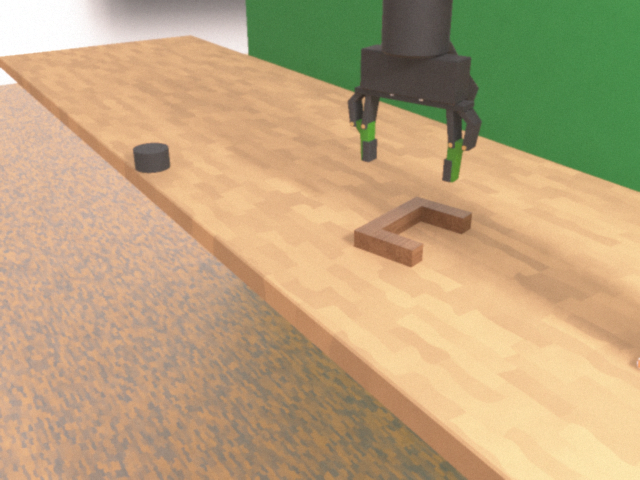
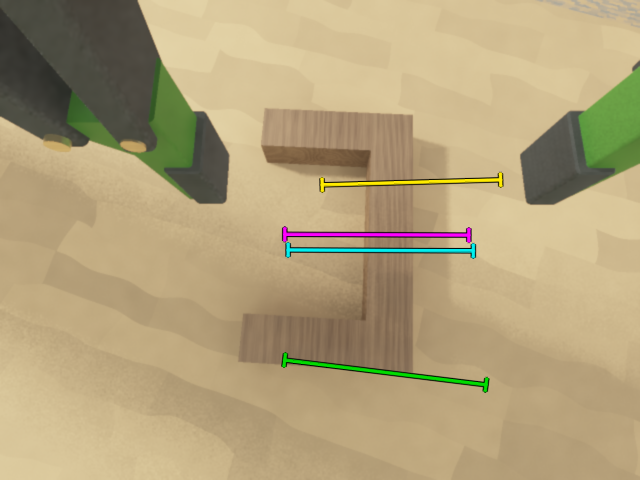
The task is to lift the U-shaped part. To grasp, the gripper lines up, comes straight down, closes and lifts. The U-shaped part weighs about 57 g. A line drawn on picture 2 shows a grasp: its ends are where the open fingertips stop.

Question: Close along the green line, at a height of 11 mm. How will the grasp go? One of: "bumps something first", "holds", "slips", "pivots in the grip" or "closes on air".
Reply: bumps something first
